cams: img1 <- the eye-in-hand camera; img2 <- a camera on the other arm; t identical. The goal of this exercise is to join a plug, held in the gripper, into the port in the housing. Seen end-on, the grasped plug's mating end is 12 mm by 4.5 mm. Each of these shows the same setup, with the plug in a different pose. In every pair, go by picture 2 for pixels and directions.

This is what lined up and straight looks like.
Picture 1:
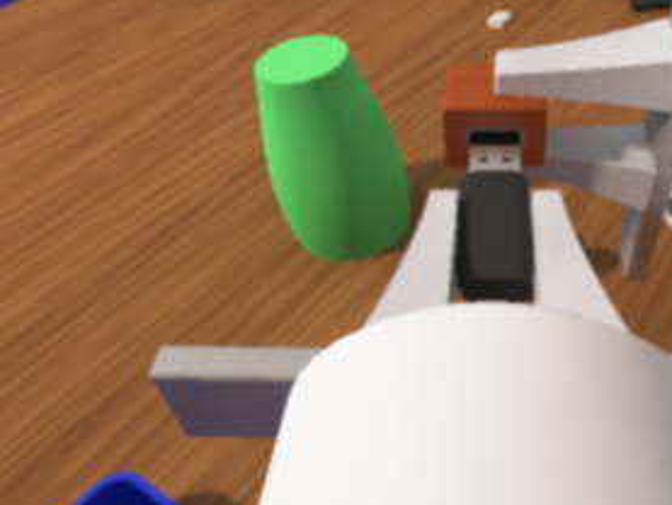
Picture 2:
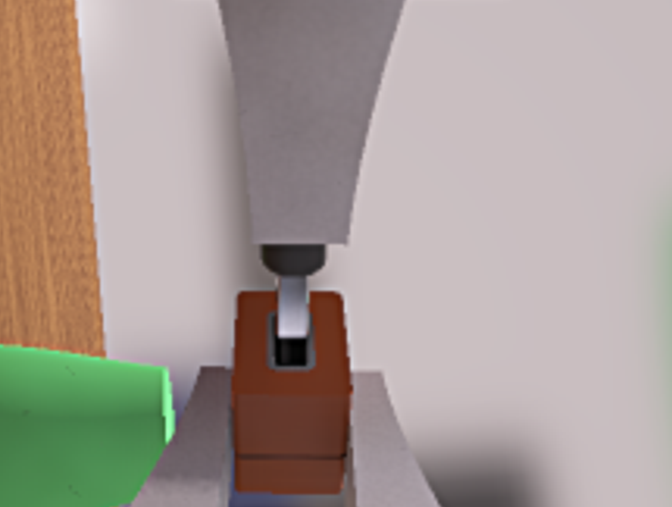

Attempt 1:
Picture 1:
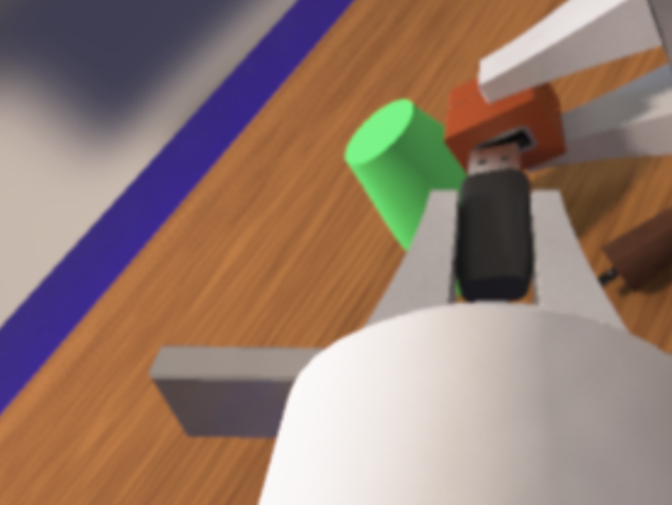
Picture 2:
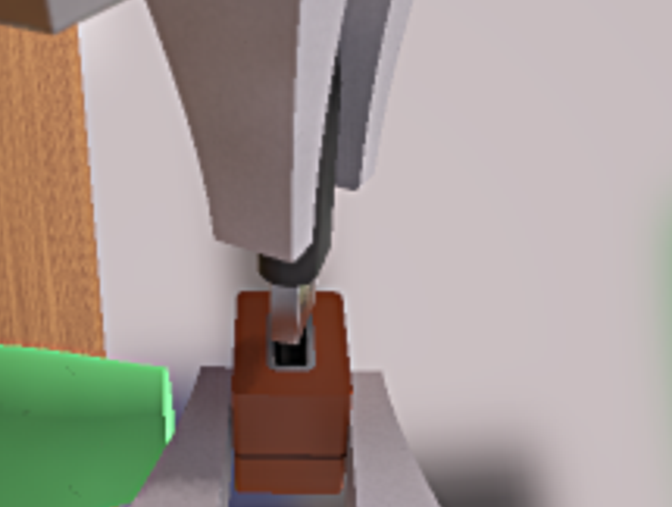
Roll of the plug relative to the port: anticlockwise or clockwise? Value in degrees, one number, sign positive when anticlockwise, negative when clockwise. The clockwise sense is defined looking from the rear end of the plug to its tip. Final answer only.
-17
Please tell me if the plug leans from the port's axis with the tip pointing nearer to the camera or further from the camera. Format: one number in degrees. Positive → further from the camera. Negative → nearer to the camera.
0
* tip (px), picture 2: [293, 320]
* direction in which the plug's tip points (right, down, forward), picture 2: [0.01, 0.76, 0.65]

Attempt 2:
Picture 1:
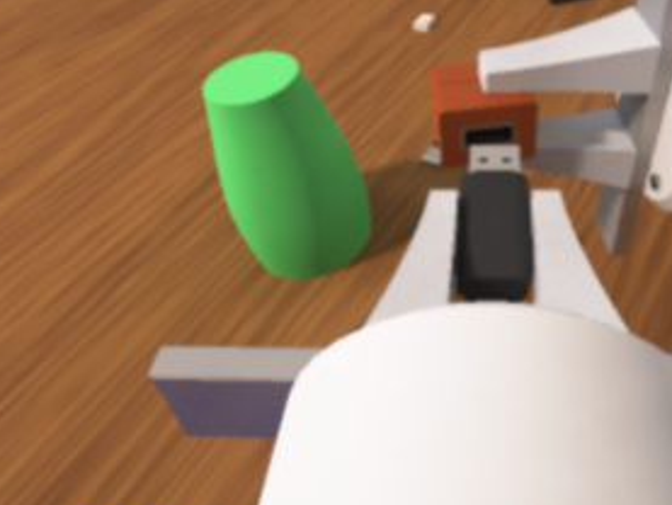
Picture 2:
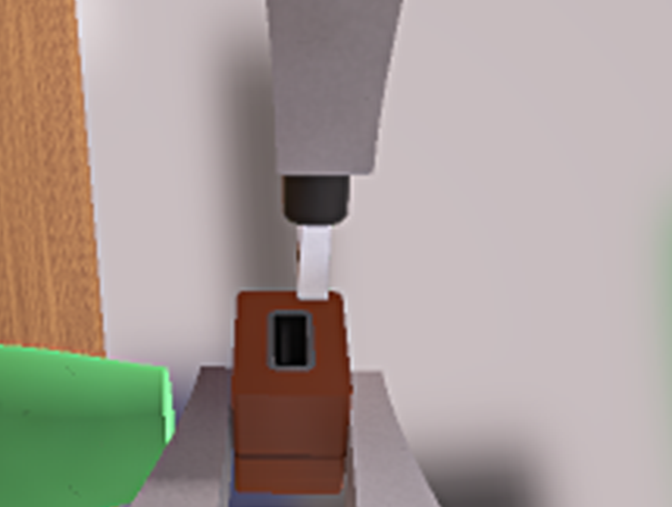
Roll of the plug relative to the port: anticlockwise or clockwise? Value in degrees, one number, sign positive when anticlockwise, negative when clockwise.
0
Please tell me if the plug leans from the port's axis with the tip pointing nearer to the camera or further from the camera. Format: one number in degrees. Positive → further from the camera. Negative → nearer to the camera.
-10
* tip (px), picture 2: [311, 282]
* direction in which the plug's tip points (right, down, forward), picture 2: [0.00, 0.86, 0.50]
